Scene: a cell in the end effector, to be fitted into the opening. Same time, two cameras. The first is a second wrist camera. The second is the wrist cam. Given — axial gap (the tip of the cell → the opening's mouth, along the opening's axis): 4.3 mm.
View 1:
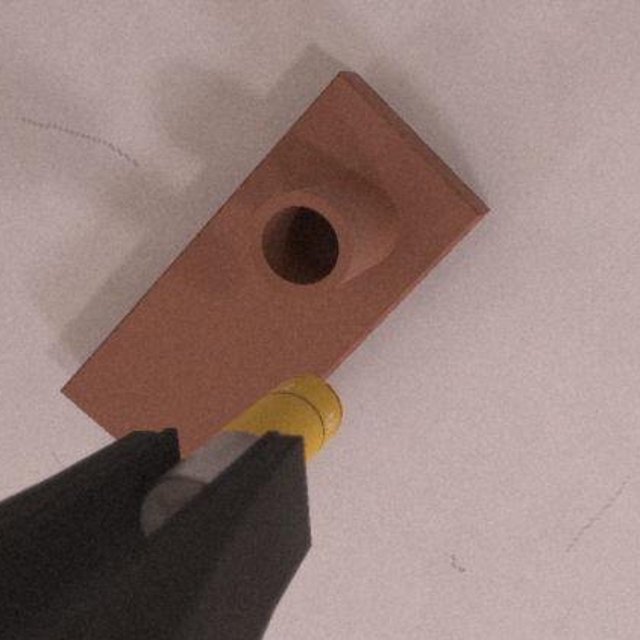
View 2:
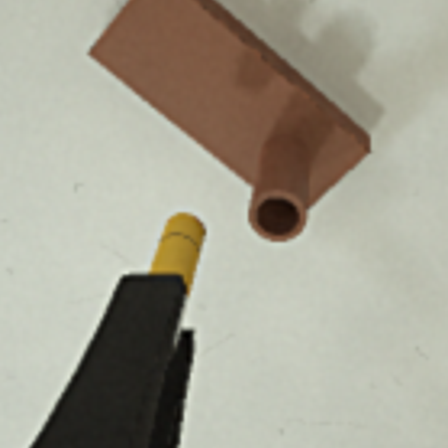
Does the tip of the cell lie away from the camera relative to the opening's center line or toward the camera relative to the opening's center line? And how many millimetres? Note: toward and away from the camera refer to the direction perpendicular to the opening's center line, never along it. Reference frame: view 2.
Away, 7.2 mm

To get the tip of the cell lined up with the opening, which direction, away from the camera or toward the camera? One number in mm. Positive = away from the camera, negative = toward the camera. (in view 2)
-7.2

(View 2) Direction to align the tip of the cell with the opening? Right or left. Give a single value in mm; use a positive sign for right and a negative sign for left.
22.0

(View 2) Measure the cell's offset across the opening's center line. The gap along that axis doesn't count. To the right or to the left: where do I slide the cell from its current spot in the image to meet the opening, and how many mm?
To the right, 22.0 mm
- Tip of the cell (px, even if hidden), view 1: (308,408)
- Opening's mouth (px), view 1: (300,245)
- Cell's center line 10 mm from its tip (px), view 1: (286,428)
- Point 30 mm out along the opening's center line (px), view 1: (221,277)
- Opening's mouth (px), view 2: (277,216)
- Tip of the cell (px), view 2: (185,229)
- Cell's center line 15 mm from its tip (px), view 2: (174,264)
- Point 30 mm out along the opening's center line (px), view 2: (268,288)
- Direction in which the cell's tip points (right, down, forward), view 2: [-0.01, -0.53, 0.85]
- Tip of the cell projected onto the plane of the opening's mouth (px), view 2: (188,220)
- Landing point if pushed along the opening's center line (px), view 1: (316,401)

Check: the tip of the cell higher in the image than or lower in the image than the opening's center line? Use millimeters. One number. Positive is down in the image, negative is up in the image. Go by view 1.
23.2

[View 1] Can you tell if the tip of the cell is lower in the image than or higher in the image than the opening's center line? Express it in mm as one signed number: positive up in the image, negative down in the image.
-23.2
